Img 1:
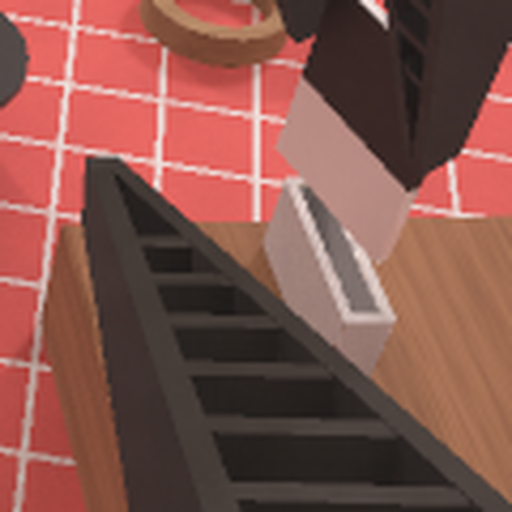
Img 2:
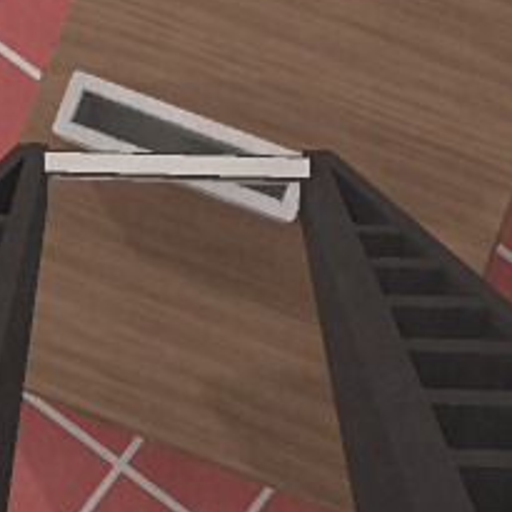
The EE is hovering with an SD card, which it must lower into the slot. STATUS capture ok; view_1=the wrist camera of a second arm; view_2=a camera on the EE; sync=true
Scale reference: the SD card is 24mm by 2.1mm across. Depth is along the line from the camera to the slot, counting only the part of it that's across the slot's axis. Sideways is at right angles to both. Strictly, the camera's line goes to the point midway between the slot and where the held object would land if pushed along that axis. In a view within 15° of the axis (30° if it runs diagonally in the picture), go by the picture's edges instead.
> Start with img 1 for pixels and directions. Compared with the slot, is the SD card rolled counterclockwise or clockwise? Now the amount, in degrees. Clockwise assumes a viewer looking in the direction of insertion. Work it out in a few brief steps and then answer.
Across its leading end, its midline runs from (280, 146) to (381, 263)
Matched to the slot, that would run from (306, 142) to (355, 267)
So it's rolled about 19° counterclockwise
Answer: 19 degrees counterclockwise
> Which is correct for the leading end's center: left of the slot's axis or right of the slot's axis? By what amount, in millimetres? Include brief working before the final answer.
Leading end at (329, 203), slot at (338, 246)
Gap along the axis ≈ 8.7 mm
Pushed straight in, it lands at (313, 246)
Its miss has a component of 23.2 px left
Scale that way ≈ 7.14 px/mm
Offset = 23.2 / 7.14 = 3.2 mm
Answer: 3.2 mm left
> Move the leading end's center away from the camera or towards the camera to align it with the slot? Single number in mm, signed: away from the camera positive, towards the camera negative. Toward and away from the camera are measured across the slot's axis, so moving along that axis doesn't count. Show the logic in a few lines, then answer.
Leading end at (329, 203), slot at (338, 246)
Gap along the axis ≈ 8.7 mm
Pushed straight in, it lands at (313, 246)
Its miss has a component of 8.6 px towards the camera
Scale that way ≈ 4.59 px/mm
Offset = 8.6 / 4.59 = 1.9 mm
Answer: 1.9
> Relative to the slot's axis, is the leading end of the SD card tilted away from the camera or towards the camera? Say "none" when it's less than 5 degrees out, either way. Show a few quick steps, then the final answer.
Leading end at (329, 203)
20 mm back along its center line: (370, 100)
If it were straight, that would be at (370, 94)
The difference has a component of 5.1 px towards the camera
At about 4.54 px/mm, that's 5.1 / 4.54 = 1.1 mm
Its back end leans asin(1.1 / 20) = 3° that way, so its leading end points away from the camera
Answer: none
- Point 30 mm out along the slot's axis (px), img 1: (400, 87)
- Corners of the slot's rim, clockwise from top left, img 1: (299, 185), (324, 184), (380, 311), (353, 312)
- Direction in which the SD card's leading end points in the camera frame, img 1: [-0.08, 0.68, 0.73]
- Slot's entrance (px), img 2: (183, 145)
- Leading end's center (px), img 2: (168, 171)
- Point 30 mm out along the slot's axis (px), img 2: (178, 123)
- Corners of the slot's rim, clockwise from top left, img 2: (84, 89), (295, 169), (283, 201), (71, 121)
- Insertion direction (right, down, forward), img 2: [0.07, 0.03, 1.00]
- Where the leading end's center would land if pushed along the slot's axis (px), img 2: (170, 175)
